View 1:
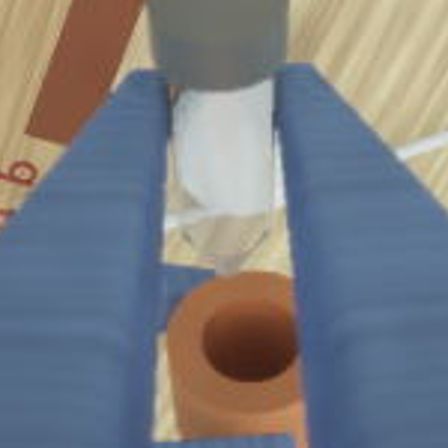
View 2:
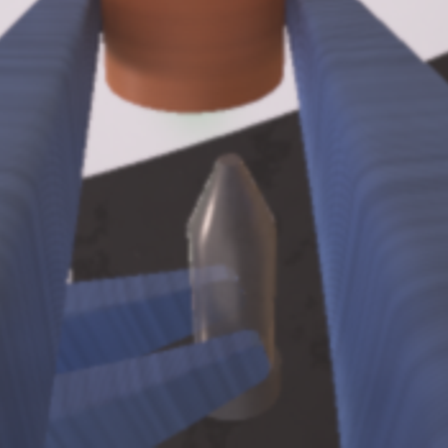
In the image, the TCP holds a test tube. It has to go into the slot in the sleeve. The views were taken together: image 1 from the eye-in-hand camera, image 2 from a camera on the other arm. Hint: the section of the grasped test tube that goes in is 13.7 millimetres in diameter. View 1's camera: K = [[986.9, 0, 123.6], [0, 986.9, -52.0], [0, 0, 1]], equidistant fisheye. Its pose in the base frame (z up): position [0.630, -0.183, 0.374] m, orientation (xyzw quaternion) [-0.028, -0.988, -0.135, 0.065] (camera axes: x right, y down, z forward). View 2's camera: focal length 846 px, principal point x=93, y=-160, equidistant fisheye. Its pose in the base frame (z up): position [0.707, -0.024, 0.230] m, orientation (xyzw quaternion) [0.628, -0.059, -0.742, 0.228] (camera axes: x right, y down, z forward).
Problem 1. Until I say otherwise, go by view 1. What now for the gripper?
Swing the test tube's tail end 2.4° towards the camera, pivoting on its tip. Shift the test tube 0.0037 m right and 0.0045 m towards the camera. Then push it straight in.

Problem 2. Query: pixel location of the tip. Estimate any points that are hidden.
x=227, y=267

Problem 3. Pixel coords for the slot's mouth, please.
x=251, y=339

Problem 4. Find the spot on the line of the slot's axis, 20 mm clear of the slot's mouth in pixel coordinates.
x=252, y=269

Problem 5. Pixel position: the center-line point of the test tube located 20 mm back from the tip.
x=224, y=179

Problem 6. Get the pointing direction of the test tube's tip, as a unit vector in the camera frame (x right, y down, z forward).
[0.09, 0.82, 0.57]

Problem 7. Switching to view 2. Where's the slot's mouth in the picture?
x=194, y=72

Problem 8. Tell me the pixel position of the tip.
x=229, y=159

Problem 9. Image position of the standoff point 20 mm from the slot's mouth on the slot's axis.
x=195, y=185

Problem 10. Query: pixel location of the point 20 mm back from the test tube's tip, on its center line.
x=232, y=261

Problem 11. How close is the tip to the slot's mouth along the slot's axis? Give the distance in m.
0.0138 m

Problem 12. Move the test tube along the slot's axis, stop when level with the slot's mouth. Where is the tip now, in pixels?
x=230, y=79

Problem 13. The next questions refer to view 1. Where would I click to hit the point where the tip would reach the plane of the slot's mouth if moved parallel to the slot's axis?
x=228, y=315

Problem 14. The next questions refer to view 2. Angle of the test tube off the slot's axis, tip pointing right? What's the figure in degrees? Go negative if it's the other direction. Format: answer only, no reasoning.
-2.4
